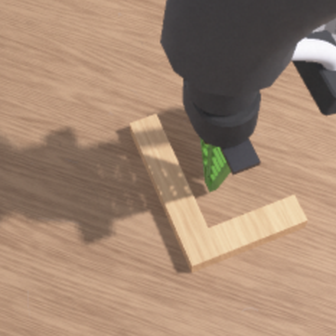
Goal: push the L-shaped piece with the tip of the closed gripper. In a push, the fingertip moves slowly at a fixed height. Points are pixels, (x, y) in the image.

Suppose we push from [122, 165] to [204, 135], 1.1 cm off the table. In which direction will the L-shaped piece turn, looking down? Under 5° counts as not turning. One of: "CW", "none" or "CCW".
CW
